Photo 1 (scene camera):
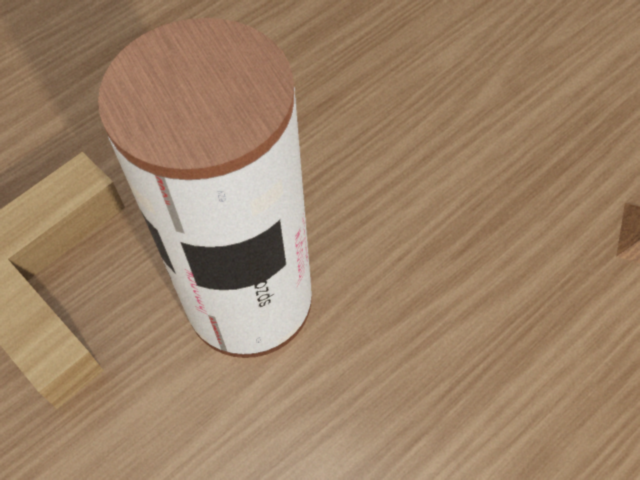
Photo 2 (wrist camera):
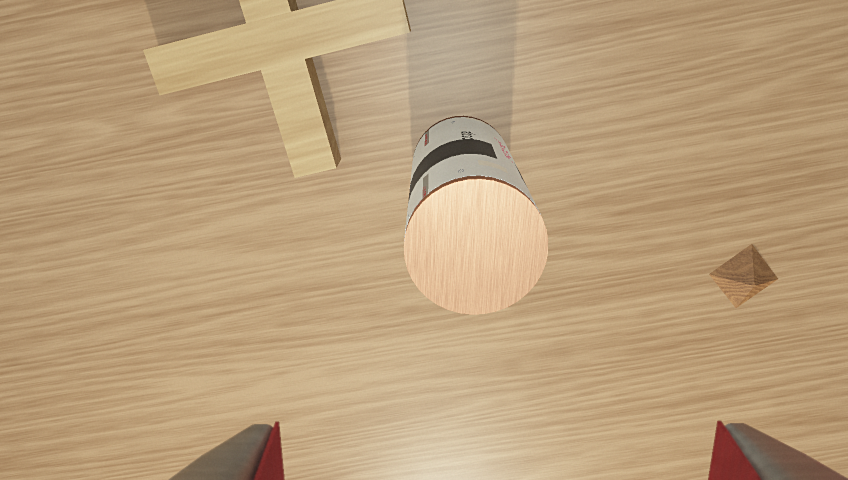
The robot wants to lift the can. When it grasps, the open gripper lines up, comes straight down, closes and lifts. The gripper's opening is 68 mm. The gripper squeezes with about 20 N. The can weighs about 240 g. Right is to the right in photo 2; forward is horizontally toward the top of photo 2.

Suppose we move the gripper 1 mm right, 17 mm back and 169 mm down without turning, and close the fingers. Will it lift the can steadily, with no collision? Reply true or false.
true
